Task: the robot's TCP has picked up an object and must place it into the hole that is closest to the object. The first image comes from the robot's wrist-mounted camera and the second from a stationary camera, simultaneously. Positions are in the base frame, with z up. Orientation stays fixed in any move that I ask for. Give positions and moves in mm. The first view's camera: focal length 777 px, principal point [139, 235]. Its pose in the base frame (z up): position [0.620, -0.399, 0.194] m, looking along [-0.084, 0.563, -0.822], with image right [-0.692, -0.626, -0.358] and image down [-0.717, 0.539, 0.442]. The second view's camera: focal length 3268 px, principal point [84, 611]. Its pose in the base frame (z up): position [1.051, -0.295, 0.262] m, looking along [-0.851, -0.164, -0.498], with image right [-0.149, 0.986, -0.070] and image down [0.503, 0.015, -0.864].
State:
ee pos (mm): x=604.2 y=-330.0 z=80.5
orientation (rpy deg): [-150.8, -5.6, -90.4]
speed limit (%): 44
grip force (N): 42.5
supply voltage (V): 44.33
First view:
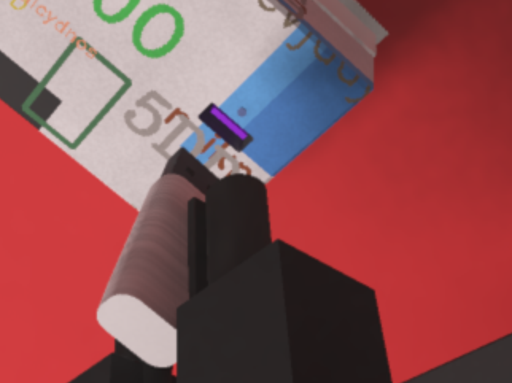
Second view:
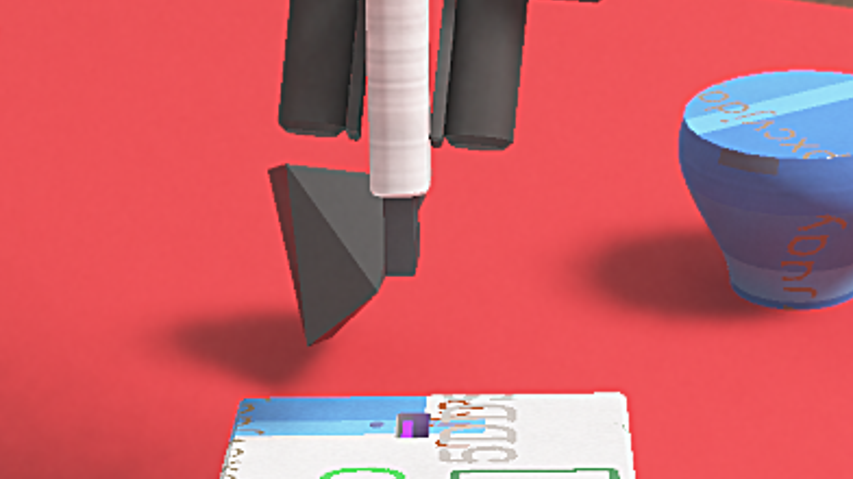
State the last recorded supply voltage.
44.33 V

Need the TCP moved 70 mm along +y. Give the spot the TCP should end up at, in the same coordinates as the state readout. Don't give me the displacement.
x=604.2 y=-260.0 z=80.5
